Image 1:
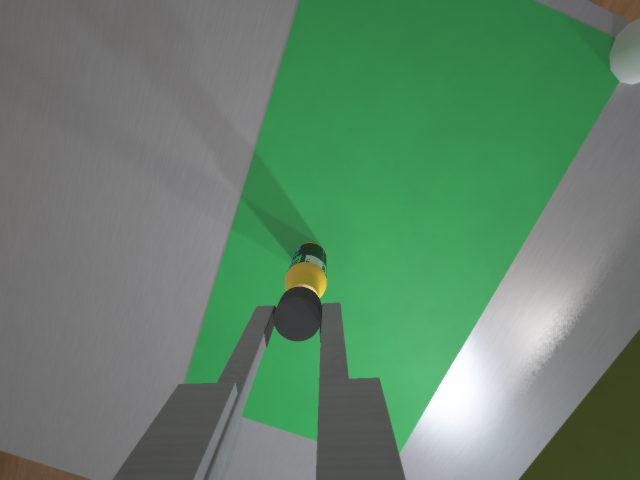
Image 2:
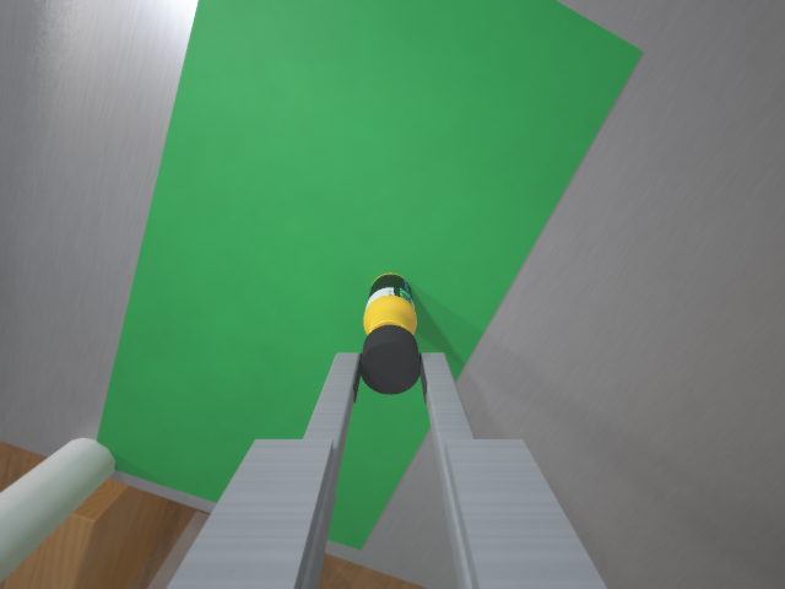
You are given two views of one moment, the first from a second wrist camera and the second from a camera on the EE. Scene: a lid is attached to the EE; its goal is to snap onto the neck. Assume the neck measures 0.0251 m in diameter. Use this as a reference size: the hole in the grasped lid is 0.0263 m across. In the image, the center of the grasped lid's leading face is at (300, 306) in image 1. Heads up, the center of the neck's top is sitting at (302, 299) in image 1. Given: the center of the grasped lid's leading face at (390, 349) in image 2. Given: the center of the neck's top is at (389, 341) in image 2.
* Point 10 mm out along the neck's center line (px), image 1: (300, 306)
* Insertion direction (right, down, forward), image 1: [0.03, -0.24, 0.97]
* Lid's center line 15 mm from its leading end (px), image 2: (390, 364)
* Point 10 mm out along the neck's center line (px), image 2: (389, 349)
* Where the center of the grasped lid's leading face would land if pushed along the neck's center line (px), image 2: (390, 341)
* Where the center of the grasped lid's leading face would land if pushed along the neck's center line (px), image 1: (301, 299)

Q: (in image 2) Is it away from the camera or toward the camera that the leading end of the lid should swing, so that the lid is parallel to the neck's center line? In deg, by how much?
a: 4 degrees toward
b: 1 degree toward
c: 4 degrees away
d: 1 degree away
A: c

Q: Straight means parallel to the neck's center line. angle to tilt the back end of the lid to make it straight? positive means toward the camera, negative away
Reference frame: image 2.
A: +4°

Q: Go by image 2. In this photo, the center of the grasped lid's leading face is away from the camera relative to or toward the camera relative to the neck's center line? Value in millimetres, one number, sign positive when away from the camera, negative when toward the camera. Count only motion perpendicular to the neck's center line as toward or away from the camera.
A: 0

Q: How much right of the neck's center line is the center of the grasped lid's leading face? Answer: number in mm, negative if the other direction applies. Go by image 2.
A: 0

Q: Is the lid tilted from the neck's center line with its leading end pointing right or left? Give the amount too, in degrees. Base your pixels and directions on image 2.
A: 0 degrees

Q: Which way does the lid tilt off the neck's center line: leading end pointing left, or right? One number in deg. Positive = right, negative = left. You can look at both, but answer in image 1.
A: 1
